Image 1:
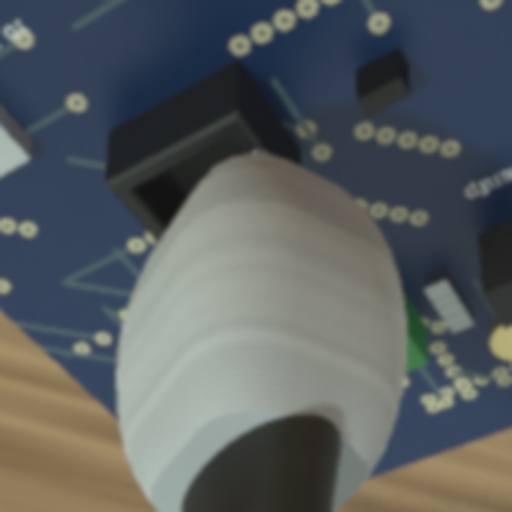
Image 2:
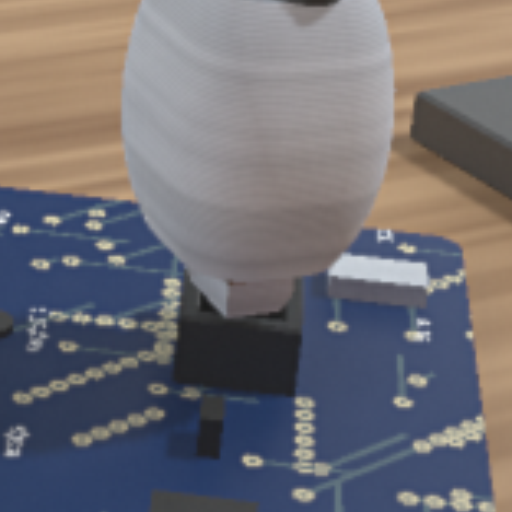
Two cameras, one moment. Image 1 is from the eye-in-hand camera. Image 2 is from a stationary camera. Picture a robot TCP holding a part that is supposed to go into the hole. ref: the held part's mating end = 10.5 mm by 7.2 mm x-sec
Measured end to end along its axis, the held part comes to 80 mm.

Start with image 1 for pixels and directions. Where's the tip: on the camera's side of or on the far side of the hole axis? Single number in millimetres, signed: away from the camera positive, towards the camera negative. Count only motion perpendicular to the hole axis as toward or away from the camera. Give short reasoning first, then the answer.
Image 1: tip at [260, 191], hole at [203, 195]
Image 2: tip at [234, 295], hole at [243, 288]
Let g be the gap along the axis, d the offset away from image 1's camera, and s the offset to the right in image 1
s ≈ 5.6 mm
In image 1 it looks -0.6 mm out along the axis: 0.68 g + 0.74 d - 0.02 s = -0.6
In image 2 it looks -0.8 mm across the axis (right is positive): -0.85 d - 0.53 s = -0.8
Solving: g = 2.1 mm, d = -2.6 mm
Answer: -2.6
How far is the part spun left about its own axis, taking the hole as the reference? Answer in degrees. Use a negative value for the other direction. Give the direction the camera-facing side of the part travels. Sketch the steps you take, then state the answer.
Across its tip, its midline runs from [234, 179] to [284, 203]
Matched to the hole, that would run from [244, 170] to [274, 211]
So it's rolled about 28° left
Answer: 28
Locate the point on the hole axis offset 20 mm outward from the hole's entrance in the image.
[199, 351]
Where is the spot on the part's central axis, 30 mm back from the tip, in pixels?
[257, 438]
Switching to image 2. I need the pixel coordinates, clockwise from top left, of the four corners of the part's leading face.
[190, 280], [241, 273], [278, 311], [226, 318]
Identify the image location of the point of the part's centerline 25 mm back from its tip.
[259, 64]
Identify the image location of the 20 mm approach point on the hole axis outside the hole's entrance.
[263, 109]
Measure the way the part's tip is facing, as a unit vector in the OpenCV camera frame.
[-0.07, 0.94, 0.34]
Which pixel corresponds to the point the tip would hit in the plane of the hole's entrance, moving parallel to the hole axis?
[232, 314]
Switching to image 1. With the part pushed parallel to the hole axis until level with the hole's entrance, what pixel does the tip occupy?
[260, 175]
